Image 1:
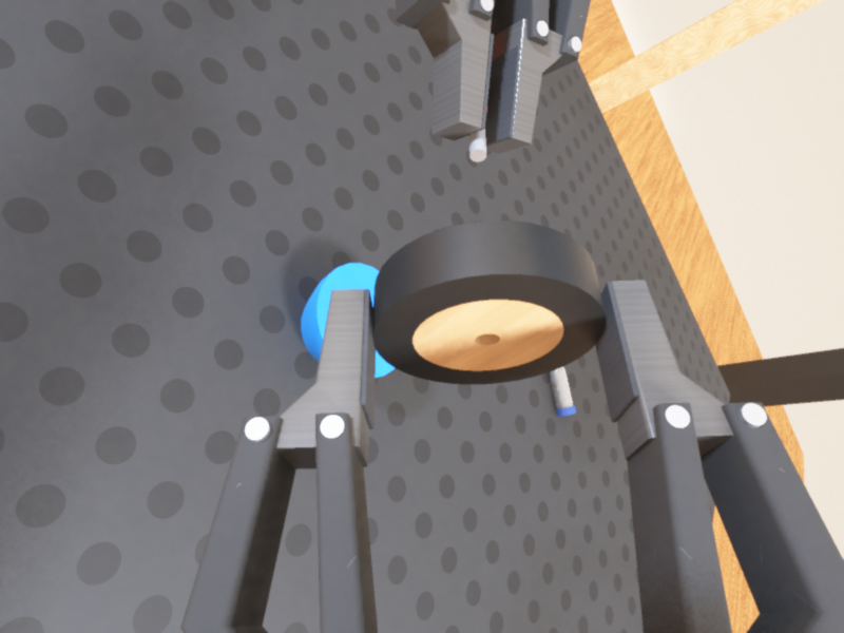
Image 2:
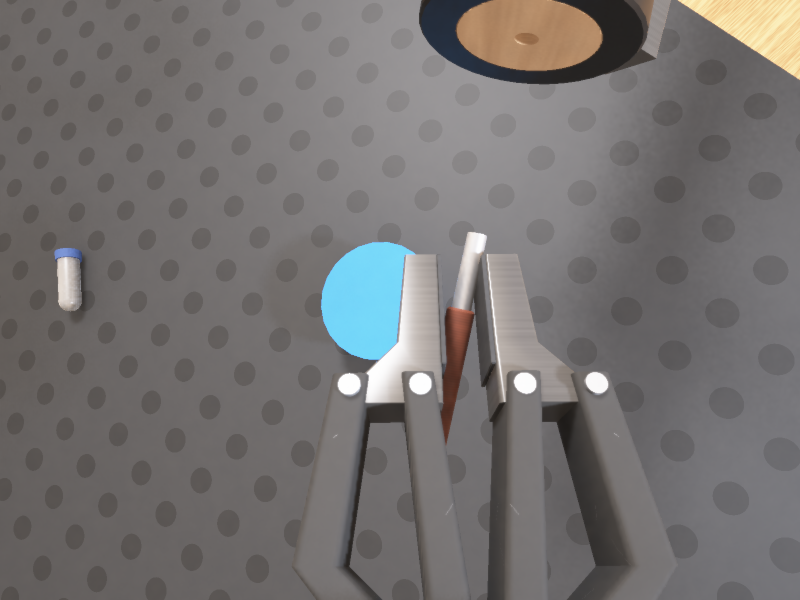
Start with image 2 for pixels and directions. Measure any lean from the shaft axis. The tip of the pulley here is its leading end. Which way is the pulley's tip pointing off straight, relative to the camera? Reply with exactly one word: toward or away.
away

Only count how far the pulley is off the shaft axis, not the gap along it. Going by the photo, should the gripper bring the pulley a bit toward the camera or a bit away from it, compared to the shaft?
A bit away from the camera, 1.1 mm.

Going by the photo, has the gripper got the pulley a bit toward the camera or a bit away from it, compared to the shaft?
A bit toward the camera, 1.1 mm.

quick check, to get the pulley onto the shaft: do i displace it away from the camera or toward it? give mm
away from the camera, 1.1 mm

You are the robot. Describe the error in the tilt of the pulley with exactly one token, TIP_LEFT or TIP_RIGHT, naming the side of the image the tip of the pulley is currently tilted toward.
TIP_RIGHT

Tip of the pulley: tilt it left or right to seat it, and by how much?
Left by 2°

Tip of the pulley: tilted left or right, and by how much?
Right by 2°

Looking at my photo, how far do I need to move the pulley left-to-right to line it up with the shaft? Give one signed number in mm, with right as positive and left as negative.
-1.7 mm
